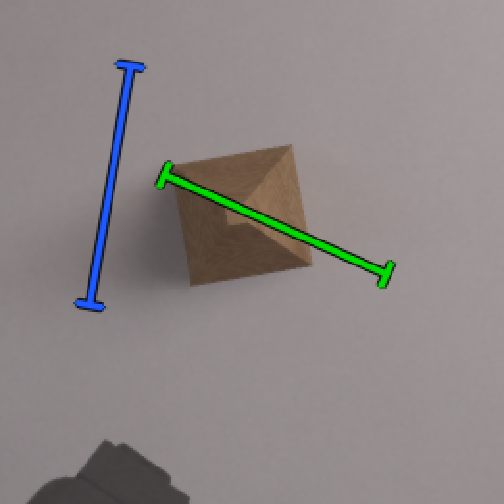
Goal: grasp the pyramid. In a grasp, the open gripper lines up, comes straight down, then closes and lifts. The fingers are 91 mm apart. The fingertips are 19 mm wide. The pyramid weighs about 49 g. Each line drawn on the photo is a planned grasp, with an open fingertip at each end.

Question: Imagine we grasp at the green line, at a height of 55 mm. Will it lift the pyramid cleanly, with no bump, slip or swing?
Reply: Yes
